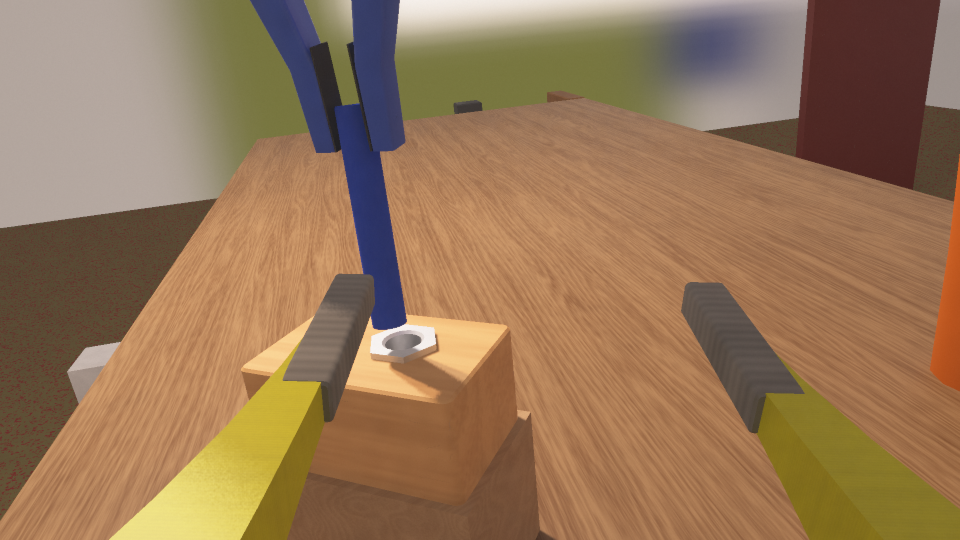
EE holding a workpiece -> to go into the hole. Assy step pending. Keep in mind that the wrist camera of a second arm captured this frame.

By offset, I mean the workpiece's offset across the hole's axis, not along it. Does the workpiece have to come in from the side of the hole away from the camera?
No

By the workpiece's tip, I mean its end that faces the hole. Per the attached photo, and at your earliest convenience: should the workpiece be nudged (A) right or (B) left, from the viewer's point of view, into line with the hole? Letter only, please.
A

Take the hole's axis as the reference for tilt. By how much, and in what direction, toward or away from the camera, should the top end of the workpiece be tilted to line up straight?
7° toward the camera
